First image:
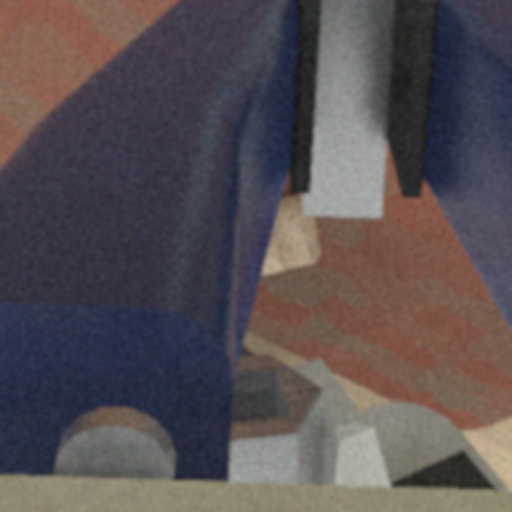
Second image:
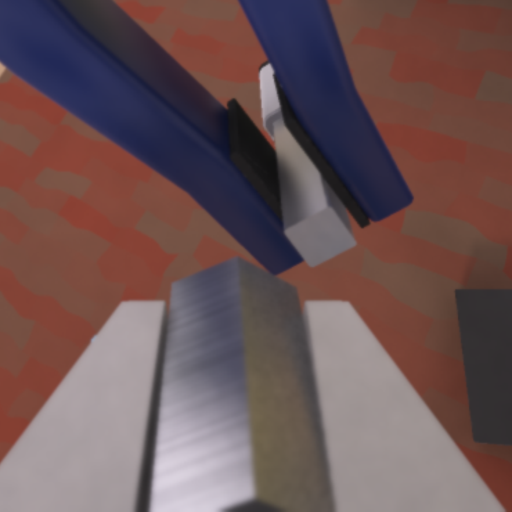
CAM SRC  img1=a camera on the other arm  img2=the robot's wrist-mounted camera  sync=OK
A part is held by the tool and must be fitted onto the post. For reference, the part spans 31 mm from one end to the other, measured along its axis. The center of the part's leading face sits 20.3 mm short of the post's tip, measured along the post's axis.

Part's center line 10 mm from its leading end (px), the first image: (243, 469)
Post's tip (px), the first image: (339, 201)

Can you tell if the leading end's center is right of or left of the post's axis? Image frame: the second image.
Left

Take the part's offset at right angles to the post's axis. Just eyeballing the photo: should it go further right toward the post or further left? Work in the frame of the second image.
It should go further right.
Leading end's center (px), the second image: (231, 311)
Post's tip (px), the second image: (320, 237)
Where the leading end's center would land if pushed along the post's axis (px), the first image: (249, 233)

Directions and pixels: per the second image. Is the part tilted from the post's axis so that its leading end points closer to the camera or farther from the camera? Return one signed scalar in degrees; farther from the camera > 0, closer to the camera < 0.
-1

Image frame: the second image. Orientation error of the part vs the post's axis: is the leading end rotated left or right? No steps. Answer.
Left

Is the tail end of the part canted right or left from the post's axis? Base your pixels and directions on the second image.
Right
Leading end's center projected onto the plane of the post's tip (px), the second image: (234, 225)

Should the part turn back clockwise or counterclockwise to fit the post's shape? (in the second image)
counterclockwise

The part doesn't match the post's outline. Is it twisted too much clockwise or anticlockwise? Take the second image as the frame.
clockwise

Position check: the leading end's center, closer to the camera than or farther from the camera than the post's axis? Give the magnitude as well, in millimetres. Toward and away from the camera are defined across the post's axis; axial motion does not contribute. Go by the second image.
Closer, 4.0 mm

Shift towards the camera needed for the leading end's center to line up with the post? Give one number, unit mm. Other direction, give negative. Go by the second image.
-4.0
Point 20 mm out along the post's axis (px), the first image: (330, 350)
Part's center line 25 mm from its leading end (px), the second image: (240, 503)
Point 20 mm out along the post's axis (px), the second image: (338, 324)
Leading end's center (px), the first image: (242, 395)
